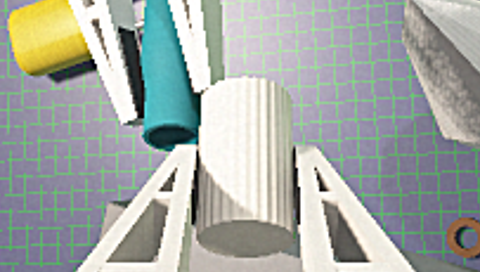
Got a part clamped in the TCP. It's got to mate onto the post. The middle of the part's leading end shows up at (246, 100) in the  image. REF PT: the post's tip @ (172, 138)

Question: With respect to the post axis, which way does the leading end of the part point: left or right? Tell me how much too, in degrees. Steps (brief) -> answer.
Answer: Leading end at (246, 100)
30 mm back along its center line: (245, 234)
If it were straight, that would be at (245, 234)
The difference has a component of 0.0 px right
At about 5.13 px/mm, that's 0.0 / 5.13 = 0.0 mm
Its tail end leans asin(0.0 / 30) = 0° that way
Final answer: 0°

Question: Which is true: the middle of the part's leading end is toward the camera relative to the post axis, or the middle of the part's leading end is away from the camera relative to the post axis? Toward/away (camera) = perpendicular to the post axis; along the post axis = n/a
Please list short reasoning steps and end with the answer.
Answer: Leading end at (246, 100), post at (172, 138)
Gap along the axis ≈ 0.2 mm
Pushed straight on, it lands at (246, 100)
Its miss has a component of 40.1 px toward the camera
Scale that way ≈ 2.23 px/mm
Offset = 40.1 / 2.23 = 18.0 mm
Final answer: toward

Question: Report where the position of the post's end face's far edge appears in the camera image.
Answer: (172, 152)

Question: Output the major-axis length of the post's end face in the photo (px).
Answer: 60 px

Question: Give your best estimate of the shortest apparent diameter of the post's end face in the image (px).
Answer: 28 px

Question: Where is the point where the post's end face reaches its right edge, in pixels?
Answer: (202, 139)

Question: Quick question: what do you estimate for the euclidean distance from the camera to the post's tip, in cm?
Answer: 22.0 cm

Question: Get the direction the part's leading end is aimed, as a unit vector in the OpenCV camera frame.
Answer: [0.00, -0.82, 0.57]

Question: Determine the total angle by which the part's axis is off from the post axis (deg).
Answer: 0°
